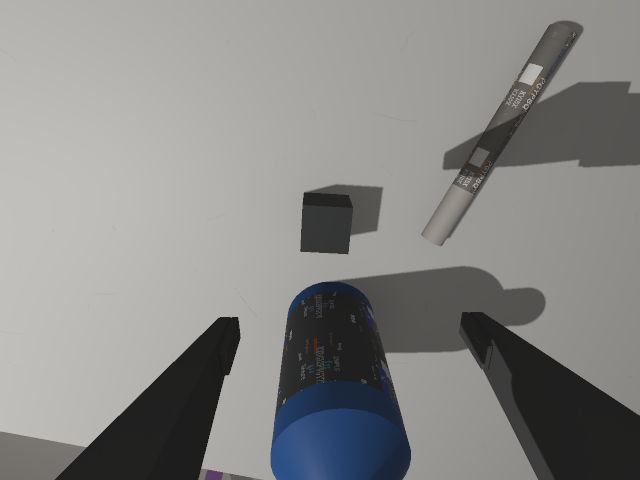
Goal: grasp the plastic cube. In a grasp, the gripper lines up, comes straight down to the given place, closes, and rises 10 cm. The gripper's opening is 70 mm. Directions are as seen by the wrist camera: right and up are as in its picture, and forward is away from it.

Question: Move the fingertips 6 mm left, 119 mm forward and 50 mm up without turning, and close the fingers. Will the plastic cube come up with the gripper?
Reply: Yes.
